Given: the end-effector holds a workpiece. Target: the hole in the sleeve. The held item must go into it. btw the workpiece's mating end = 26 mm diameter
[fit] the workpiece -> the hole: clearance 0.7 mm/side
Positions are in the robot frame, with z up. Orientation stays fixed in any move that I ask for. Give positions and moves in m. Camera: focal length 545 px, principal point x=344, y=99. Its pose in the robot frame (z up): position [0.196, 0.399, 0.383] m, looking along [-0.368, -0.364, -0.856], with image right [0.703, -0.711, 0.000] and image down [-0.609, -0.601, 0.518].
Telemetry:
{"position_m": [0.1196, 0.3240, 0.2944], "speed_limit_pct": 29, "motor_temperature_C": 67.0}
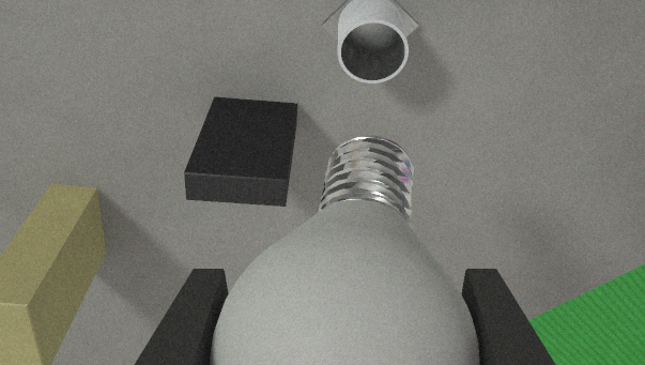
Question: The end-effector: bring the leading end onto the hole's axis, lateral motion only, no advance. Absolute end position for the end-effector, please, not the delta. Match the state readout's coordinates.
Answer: [0.1220, 0.3207, 0.2944]

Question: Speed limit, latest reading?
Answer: 29%

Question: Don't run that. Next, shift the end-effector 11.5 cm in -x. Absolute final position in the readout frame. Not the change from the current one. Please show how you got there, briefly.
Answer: Now at [0.1196, 0.3240, 0.2944]
Move by [-0.1150, 0.0000, 0.0000]
x: 0.1196 - 0.1150 = 0.0046
y: 0.3240 + 0.0000 = 0.3240
z: 0.2944 + 0.0000 = 0.2944
So: [0.0046, 0.3240, 0.2944]
